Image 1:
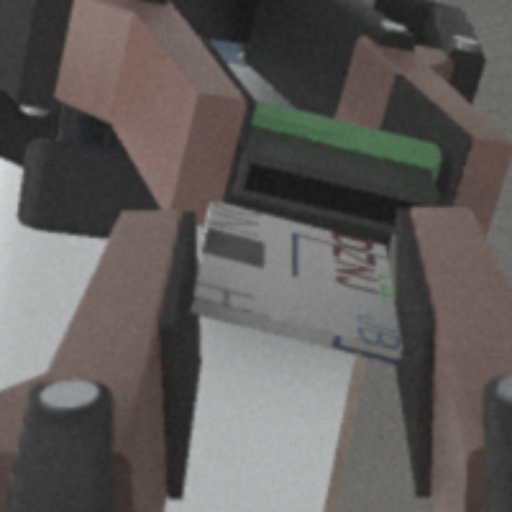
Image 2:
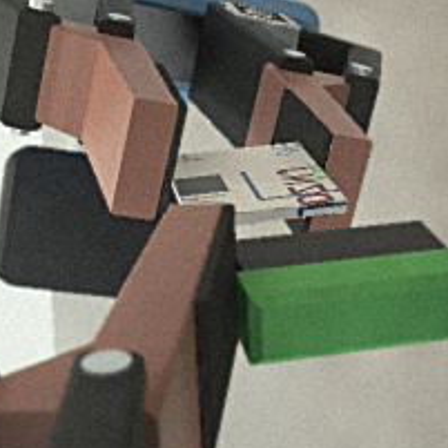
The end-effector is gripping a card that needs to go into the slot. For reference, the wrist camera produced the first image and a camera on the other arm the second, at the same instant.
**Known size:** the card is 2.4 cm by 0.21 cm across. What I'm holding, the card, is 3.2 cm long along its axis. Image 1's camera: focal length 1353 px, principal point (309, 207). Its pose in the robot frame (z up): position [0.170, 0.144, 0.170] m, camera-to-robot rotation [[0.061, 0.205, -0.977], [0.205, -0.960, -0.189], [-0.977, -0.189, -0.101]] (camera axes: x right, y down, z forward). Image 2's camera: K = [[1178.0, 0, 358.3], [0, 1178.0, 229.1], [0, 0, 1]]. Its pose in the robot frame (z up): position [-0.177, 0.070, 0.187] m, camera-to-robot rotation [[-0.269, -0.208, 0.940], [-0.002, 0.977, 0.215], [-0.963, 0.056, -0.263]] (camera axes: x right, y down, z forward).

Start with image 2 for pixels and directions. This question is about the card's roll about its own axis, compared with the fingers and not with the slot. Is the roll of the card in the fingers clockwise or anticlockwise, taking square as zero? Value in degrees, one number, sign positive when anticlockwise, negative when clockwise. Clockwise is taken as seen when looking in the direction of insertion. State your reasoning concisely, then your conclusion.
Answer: Across its leading end, its midline runs from (192, 225) to (347, 205)
Square in the fingers, that would run from (193, 203) to (344, 226)
So it's rolled about 16° clockwise
So: -16
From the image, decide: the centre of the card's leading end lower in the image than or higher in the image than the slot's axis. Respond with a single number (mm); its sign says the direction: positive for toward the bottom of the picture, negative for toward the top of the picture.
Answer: -1.8
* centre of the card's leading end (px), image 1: (296, 230)
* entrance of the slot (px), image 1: (336, 198)
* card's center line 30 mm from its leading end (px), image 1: (297, 324)
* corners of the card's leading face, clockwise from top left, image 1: (211, 199), (385, 245), (380, 259), (207, 214)
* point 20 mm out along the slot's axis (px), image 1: (341, 250)
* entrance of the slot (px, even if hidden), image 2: (325, 250)
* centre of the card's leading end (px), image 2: (271, 215)
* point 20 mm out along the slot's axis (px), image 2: (293, 204)
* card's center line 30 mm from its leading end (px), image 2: (233, 157)
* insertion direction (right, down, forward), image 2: [0.28, 0.35, -0.89]
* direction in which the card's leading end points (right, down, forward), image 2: [0.29, 0.34, -0.89]
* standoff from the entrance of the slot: 11.7 mm
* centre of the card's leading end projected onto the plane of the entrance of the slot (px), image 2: (288, 243)
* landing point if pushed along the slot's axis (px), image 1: (296, 200)
